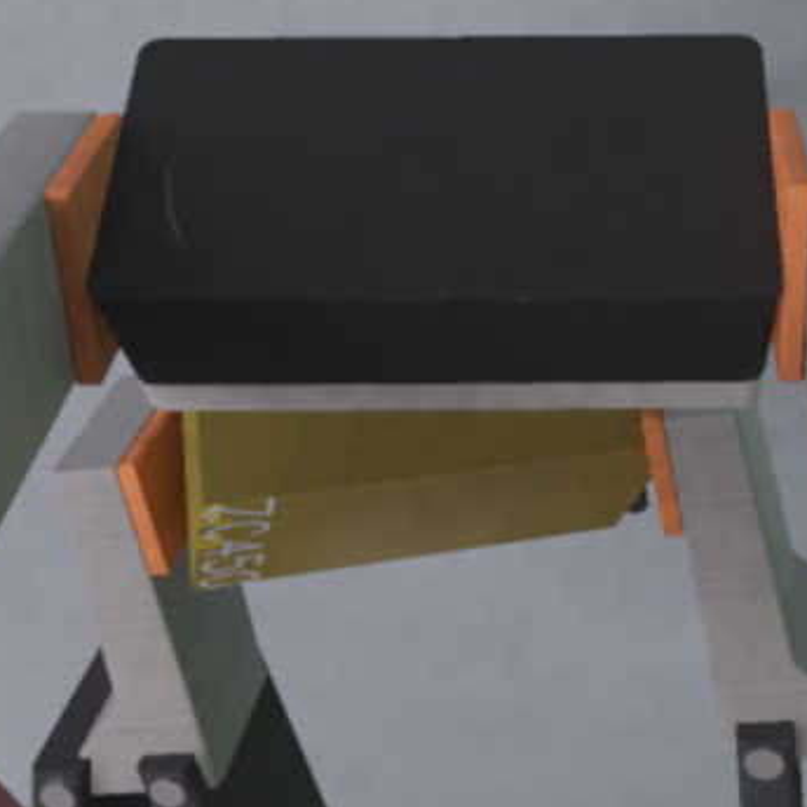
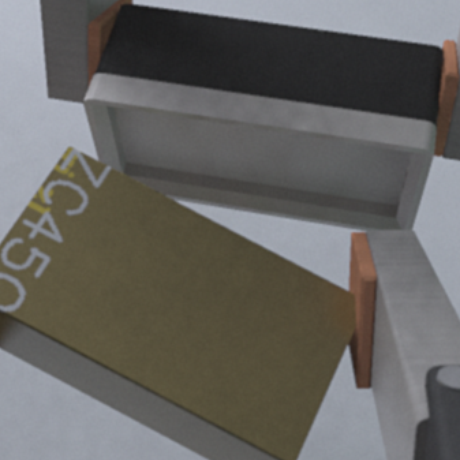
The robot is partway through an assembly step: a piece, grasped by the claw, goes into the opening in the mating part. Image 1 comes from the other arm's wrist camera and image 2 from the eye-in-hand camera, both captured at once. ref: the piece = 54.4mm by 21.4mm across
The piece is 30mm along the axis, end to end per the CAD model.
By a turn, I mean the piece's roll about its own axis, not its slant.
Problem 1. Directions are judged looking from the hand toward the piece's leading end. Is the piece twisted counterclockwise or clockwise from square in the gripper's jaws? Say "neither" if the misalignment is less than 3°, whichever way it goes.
clockwise
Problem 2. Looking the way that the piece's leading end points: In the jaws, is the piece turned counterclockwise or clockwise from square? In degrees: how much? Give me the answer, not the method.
12° clockwise
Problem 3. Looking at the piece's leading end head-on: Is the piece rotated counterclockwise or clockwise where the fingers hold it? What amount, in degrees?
12° counterclockwise
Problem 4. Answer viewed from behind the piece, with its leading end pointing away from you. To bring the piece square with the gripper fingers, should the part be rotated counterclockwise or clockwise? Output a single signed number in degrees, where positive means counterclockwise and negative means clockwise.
12
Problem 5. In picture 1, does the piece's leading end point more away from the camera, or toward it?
toward
